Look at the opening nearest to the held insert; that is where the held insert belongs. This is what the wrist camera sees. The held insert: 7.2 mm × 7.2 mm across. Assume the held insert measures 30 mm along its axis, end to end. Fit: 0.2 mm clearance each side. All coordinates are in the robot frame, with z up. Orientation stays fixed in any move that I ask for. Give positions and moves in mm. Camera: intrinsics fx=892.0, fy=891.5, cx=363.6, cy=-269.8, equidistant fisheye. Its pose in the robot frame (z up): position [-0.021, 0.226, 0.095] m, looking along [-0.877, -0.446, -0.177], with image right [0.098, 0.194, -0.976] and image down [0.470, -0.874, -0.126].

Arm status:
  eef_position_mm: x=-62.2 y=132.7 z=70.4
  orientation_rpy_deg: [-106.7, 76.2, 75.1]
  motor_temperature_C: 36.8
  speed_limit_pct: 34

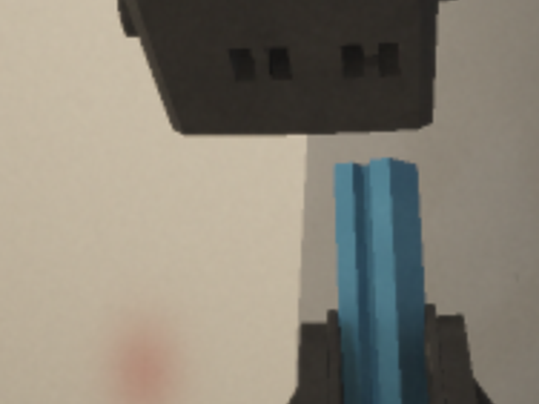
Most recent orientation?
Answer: [-106.7, 76.2, 75.1]
